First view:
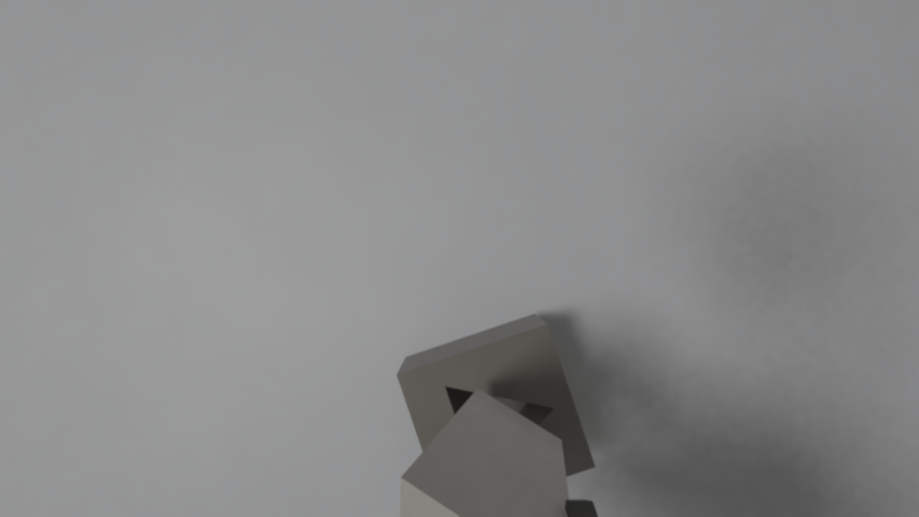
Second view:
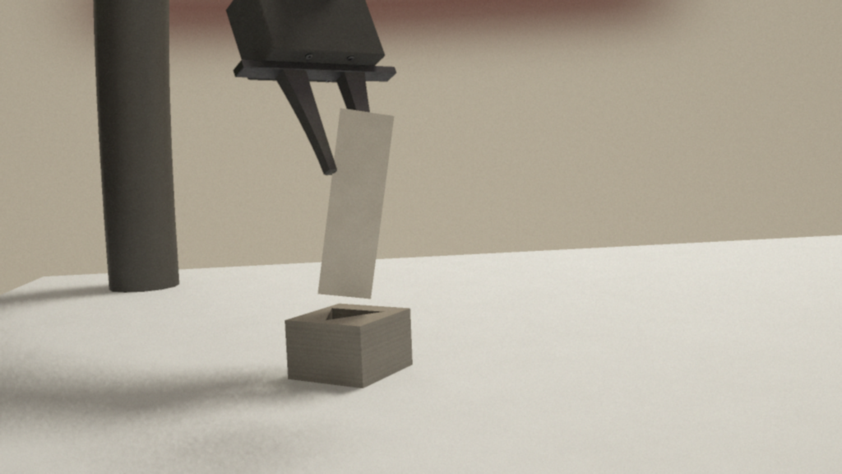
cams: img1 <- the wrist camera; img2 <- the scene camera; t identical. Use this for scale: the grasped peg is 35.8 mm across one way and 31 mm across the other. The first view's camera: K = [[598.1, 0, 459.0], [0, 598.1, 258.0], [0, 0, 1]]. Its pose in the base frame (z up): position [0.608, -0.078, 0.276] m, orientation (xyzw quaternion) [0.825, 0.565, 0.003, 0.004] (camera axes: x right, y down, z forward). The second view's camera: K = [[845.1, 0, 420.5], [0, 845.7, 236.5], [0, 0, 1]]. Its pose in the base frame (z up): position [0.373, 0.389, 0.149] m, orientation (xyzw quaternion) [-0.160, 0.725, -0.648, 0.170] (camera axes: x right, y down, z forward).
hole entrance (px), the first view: (493,428)
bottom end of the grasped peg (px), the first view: (505,437)
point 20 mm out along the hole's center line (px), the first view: (496,444)
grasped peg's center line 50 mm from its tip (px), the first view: (493,474)
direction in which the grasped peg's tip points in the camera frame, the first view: [0.14, 0.09, 0.99]
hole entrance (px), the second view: (347,313)
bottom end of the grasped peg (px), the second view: (342,294)
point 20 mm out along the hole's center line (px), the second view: (346,284)
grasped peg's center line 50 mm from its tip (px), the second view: (351,220)
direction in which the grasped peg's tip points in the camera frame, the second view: [-0.13, 0.99, 0.08]
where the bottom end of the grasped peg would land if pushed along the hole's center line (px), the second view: (343,314)
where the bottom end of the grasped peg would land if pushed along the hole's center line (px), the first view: (502,427)

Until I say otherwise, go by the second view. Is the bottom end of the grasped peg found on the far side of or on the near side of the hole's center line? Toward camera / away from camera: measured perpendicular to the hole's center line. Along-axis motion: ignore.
near side

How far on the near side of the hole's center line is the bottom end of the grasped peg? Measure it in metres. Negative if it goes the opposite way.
0.003

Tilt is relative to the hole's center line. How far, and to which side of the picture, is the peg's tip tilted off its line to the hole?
10° to the left

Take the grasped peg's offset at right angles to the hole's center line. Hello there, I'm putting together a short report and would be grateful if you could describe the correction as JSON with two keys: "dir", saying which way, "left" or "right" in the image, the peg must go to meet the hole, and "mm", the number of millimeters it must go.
{"dir": "right", "mm": 3}

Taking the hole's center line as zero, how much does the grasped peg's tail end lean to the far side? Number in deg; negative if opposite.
0

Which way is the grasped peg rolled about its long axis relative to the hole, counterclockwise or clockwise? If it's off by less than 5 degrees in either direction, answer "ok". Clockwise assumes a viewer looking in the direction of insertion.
clockwise

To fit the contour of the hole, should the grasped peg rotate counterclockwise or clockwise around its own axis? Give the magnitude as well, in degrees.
counterclockwise, 19 degrees

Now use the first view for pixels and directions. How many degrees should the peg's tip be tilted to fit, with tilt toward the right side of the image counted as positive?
-7°

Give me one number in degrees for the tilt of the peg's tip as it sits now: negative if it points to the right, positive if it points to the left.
-7°
